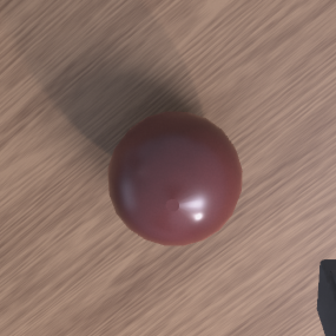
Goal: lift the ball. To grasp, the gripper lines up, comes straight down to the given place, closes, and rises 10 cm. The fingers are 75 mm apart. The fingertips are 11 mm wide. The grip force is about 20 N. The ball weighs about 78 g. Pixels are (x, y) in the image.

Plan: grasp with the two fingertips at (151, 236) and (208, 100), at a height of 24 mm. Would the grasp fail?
No
